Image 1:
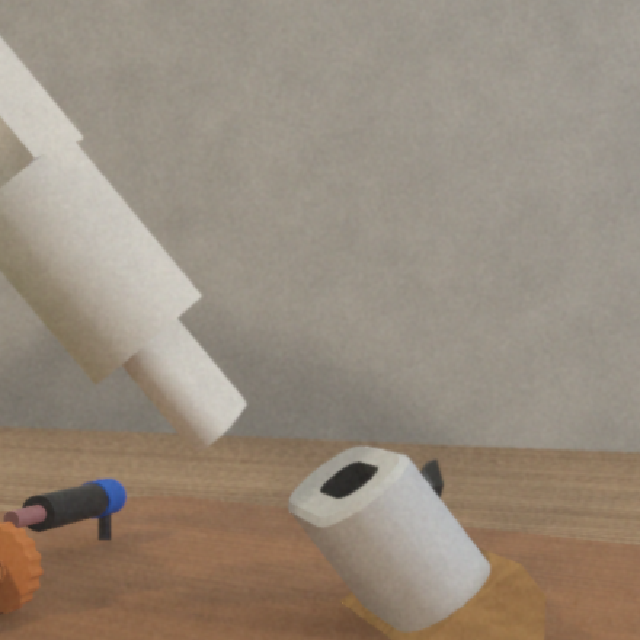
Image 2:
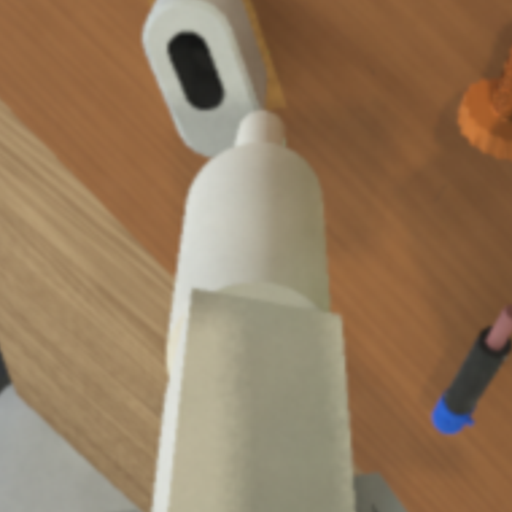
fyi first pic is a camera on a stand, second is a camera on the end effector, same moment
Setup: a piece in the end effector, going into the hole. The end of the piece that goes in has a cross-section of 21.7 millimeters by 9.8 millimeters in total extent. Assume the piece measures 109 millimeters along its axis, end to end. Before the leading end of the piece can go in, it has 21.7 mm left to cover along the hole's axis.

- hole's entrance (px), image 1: (348, 479)
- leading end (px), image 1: (221, 428)
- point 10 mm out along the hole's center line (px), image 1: (317, 440)
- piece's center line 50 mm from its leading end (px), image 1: (65, 239)
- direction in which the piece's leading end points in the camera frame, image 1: [0.64, 0.76, 0.07]
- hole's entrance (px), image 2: (196, 71)
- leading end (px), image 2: (256, 150)
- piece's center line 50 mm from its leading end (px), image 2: (250, 301)
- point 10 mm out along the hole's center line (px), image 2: (191, 89)
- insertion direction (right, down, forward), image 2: [0.06, -0.68, 0.73]
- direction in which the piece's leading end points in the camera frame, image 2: [0.02, -0.71, 0.71]
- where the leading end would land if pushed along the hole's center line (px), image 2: (260, 106)
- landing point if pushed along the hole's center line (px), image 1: (285, 509)
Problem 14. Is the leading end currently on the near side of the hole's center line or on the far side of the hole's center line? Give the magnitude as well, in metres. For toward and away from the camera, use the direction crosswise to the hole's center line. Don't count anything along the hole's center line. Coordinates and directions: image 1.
far side, 0.012 m
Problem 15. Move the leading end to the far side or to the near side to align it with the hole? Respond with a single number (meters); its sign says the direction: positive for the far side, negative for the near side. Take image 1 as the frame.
-0.012
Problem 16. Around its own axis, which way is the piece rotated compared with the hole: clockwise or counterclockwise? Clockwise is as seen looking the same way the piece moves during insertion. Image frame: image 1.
clockwise
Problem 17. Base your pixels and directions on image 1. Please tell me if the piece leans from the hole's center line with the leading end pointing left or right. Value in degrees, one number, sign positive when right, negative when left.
1.8
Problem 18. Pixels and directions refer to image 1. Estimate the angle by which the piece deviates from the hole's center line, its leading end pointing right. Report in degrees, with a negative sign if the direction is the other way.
1.8
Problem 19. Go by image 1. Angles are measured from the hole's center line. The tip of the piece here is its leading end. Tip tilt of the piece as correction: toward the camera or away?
As correction, the tip should be tilted 2.2° away from the camera.
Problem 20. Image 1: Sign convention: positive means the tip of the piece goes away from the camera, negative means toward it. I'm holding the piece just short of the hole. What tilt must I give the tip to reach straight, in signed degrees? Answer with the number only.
2.2
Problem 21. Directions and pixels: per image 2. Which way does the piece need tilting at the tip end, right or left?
Right
